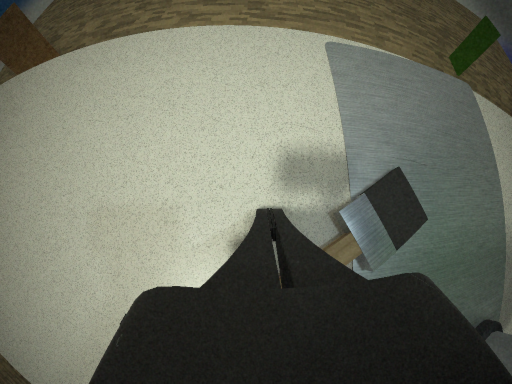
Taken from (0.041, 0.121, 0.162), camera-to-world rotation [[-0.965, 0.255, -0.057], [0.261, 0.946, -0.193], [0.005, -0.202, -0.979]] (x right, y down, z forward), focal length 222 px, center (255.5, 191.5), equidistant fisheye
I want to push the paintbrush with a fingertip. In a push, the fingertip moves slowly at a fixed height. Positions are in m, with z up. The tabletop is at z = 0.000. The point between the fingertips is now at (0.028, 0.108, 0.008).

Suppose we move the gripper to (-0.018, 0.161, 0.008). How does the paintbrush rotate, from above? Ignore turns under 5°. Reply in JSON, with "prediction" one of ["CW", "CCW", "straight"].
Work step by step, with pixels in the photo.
The push goes from (269, 213) to (347, 265).
In the photo, it goes mostly right.
The center of mass is at (362, 235).
The push's line passes below the center of mass.
Pushing right, below the center of mass, turns it counterclockwise.
Answer: {"prediction": "CCW"}

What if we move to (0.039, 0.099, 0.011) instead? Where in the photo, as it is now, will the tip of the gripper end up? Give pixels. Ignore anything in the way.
(249, 205)
